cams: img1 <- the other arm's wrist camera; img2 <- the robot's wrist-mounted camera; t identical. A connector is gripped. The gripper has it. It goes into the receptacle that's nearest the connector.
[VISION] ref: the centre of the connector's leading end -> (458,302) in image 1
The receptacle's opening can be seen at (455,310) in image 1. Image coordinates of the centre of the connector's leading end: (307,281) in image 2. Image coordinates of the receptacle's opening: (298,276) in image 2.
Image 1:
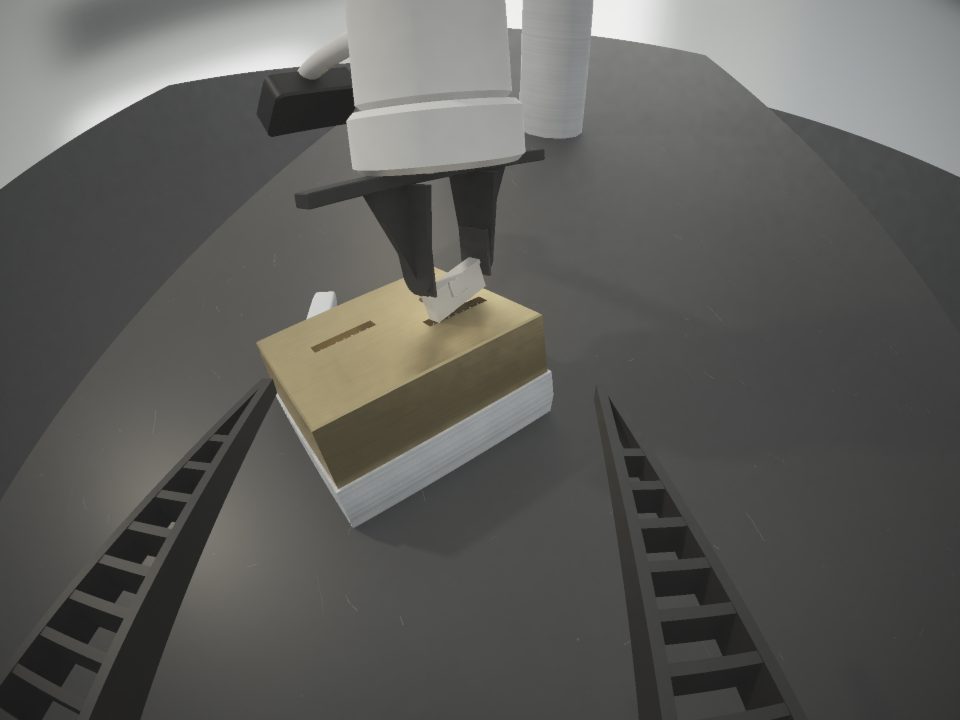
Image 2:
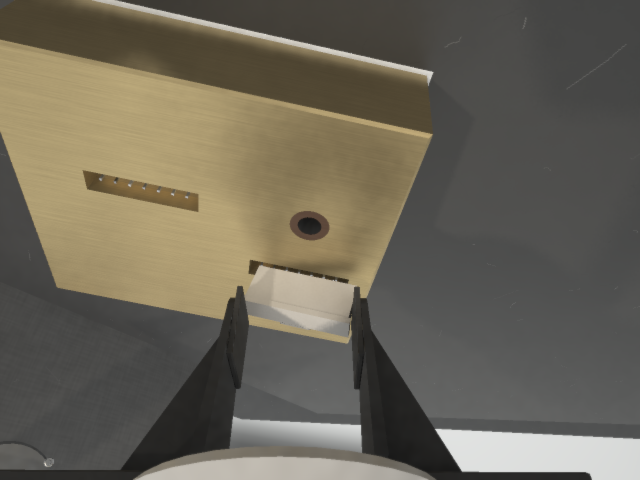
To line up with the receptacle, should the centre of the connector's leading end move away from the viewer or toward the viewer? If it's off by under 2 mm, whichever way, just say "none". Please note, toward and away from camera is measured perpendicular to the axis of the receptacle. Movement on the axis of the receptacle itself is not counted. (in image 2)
none
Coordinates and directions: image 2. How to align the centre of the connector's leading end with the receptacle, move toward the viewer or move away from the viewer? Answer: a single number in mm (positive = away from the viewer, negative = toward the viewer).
1.4
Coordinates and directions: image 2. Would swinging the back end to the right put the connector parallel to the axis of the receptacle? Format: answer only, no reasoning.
Yes
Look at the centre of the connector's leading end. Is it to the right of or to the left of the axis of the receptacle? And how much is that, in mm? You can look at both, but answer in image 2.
Right, 3.4 mm
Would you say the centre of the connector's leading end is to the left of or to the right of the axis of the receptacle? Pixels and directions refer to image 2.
Right
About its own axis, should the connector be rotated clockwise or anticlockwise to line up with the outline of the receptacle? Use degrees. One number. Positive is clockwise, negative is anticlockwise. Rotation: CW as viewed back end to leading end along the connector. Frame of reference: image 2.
10
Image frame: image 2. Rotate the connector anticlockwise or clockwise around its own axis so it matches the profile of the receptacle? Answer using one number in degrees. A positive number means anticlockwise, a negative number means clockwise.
-10
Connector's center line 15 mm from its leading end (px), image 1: (449,276)
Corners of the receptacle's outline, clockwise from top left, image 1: (422,321), (478,296), (487,300), (430,326)
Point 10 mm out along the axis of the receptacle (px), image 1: (451,291)
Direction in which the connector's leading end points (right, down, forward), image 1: [0.25, 0.75, 0.61]
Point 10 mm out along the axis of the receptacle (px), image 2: (293,300)
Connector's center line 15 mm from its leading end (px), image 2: (294,318)
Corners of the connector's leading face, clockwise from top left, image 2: (259,264), (357,285), (356,298), (261,278)
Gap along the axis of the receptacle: 2.5 mm
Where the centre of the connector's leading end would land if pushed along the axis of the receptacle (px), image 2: (308,275)
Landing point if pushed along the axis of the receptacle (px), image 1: (459,307)
